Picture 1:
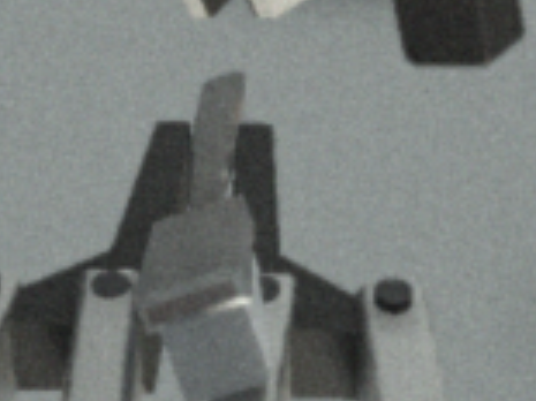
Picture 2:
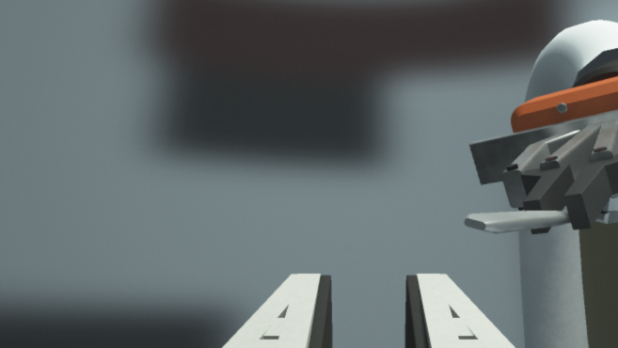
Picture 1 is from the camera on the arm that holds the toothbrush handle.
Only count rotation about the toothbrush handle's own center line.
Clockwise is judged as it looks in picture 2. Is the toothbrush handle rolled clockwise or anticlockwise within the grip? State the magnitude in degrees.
Clockwise, 20 deg

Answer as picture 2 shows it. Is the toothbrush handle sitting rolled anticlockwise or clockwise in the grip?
Clockwise

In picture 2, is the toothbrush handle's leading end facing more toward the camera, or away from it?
Toward

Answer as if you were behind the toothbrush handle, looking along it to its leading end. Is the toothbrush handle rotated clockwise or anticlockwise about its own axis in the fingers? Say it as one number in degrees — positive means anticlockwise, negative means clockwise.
20
